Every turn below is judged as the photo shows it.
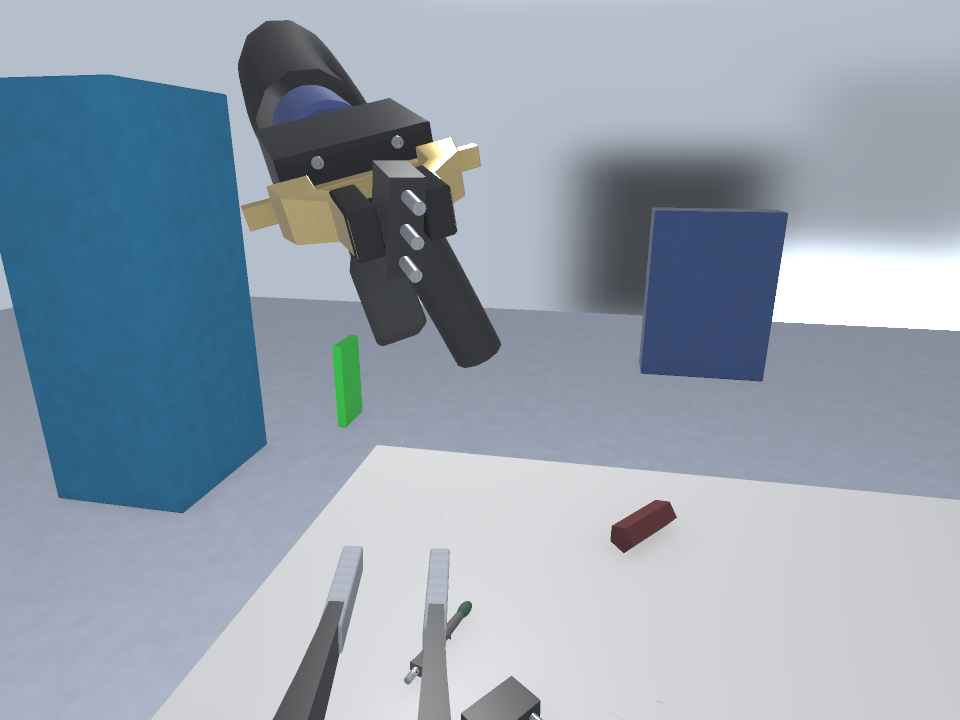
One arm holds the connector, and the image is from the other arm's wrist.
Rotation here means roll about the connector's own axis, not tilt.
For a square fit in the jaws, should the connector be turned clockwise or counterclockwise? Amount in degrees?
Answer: counterclockwise, 14 deg
